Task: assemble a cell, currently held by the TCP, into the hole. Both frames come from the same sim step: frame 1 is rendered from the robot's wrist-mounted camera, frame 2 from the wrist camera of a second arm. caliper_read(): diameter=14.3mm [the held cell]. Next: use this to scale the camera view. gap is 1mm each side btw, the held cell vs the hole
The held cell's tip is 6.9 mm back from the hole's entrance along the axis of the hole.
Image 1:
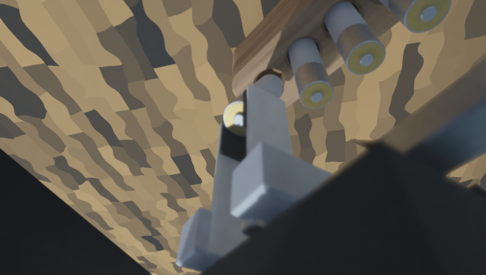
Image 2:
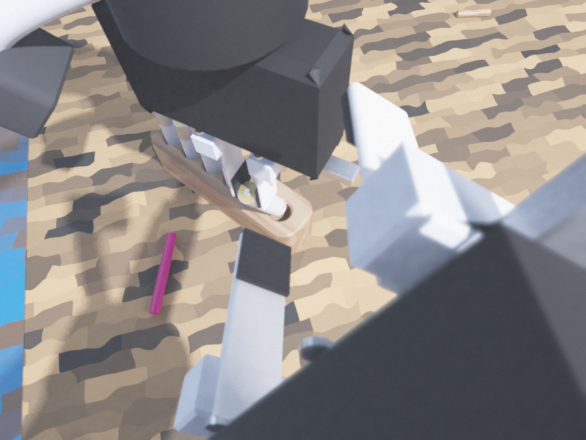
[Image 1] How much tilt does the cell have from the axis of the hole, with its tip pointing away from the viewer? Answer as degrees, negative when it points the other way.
22.7

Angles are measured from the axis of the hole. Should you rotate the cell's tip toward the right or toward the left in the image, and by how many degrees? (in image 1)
Toward the left, 14.9°

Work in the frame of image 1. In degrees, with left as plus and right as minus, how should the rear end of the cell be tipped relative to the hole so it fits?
-14.9°

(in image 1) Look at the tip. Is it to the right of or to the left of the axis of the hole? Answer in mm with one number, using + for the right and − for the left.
0

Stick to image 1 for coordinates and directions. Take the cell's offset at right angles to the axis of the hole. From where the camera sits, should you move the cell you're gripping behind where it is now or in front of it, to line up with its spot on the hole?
Behind
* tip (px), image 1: (270, 87)
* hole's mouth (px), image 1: (270, 83)
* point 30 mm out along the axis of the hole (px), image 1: (275, 118)
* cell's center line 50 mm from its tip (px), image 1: (240, 119)
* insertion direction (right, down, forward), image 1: [0.01, -0.71, 0.71]
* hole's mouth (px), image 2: (280, 210)
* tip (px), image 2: (277, 206)
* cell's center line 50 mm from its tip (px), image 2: (247, 192)
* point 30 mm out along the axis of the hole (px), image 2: (277, 187)
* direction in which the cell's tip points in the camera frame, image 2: [0.32, 0.13, 0.94]
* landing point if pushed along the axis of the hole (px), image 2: (277, 211)
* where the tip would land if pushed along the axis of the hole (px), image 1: (269, 80)

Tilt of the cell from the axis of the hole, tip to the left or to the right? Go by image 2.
right

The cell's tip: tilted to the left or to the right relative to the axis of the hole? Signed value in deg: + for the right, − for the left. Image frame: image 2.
19.6
